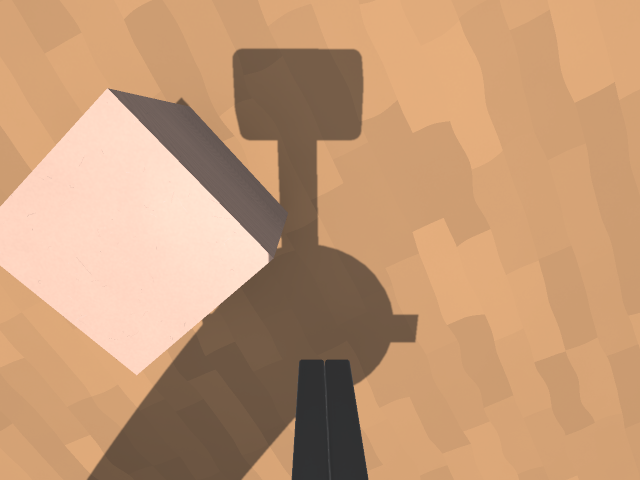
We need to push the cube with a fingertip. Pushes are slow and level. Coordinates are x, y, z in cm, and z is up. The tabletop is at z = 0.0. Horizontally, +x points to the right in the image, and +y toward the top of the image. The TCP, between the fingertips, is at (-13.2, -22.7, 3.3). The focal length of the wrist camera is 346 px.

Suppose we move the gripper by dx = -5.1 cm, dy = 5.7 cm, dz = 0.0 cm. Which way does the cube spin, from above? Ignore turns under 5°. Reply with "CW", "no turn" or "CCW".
no turn

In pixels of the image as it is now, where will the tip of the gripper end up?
(160, 230)
